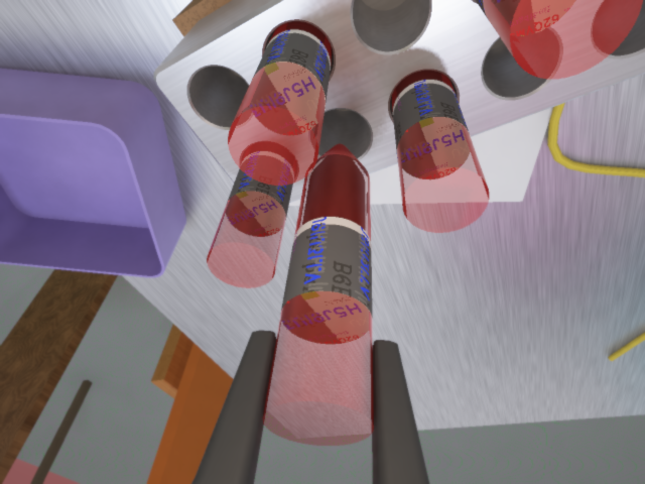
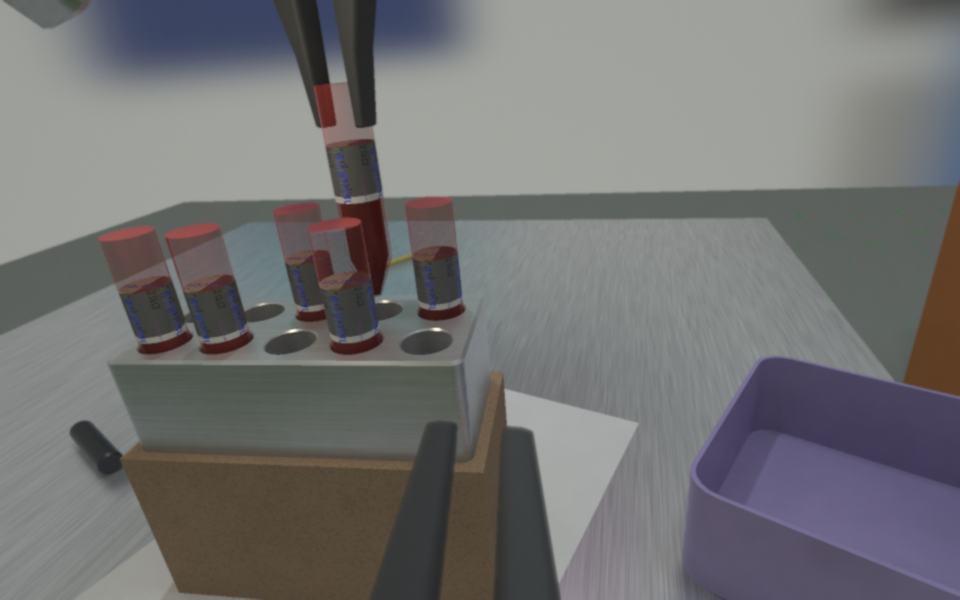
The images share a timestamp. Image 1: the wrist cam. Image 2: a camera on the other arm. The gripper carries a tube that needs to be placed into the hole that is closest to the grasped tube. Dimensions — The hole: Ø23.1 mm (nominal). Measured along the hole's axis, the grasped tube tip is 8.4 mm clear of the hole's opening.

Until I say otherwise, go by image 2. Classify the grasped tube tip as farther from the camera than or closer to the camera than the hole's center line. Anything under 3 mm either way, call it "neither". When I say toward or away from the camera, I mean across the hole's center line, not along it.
neither
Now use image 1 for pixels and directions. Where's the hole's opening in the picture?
[340, 138]
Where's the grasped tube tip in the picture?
[339, 150]
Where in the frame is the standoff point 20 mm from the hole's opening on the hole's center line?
[338, 168]
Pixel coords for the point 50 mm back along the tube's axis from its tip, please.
[331, 249]
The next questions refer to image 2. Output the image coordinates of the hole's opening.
[379, 310]
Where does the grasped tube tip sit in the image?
[376, 295]
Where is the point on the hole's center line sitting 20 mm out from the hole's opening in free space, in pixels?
[372, 273]
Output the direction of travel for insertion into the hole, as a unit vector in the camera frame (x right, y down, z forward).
[0.08, 0.91, 0.40]
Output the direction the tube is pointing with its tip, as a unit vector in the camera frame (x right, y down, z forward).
[0.08, 0.91, 0.41]
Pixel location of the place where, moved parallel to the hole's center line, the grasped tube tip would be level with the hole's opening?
[379, 310]
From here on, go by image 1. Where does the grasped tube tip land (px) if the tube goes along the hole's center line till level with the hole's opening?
[340, 138]
